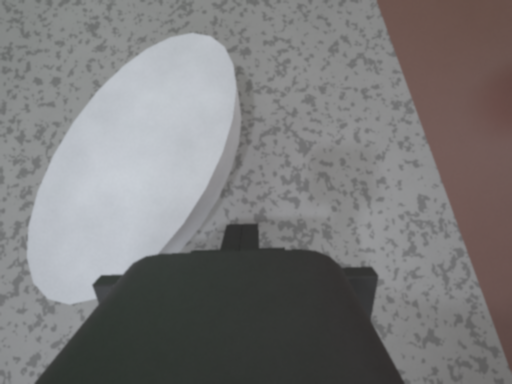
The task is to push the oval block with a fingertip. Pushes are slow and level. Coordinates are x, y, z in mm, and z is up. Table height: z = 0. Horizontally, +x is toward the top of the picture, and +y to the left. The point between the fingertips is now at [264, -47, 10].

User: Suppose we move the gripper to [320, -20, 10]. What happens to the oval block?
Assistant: It slides, and turns counterclockwise by about 20° (seen from above).

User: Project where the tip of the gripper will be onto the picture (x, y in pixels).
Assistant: [200, 143]

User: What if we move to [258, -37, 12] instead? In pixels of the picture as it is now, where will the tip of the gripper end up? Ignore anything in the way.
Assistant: [224, 245]

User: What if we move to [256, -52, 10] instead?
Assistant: [251, 249]

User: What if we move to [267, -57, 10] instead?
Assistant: [260, 229]
